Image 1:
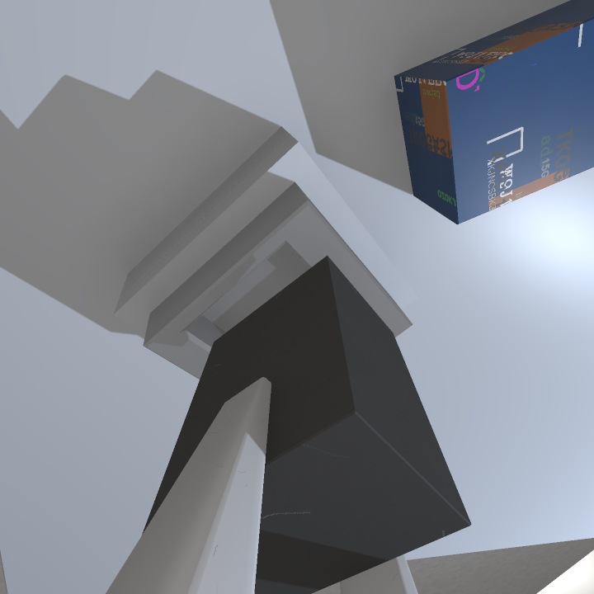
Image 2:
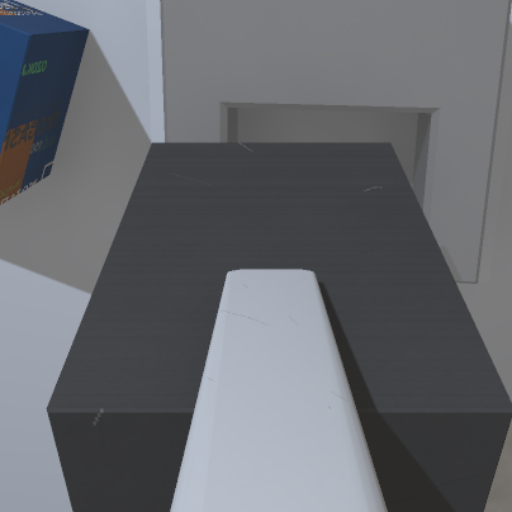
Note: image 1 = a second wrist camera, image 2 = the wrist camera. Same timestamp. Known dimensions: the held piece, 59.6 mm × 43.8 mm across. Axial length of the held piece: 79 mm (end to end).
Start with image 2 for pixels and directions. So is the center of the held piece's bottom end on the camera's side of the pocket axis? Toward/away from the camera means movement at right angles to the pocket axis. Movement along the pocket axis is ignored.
No

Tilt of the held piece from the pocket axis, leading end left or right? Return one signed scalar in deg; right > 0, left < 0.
-7

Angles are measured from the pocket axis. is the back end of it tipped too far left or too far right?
right

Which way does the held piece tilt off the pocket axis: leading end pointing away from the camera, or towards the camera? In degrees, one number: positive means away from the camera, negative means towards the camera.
-12
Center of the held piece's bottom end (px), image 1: (302, 336)
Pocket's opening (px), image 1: (267, 319)
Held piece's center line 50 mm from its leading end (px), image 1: (303, 431)
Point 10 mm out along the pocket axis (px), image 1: (270, 331)
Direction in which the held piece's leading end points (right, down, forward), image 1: [0.00, -0.46, 0.89]
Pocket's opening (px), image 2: (324, 184)
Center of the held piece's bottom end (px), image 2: (270, 215)
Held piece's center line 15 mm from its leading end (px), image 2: (271, 249)
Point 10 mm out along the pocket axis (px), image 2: (324, 194)
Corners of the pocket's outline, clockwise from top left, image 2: (226, 108), (432, 114), (419, 258), (226, 248)
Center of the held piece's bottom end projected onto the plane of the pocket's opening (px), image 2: (278, 184)
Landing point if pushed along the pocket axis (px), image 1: (289, 300)

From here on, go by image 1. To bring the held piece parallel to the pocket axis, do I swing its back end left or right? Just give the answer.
Right

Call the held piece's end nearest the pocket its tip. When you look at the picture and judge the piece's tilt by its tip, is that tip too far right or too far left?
The tip is too far right.
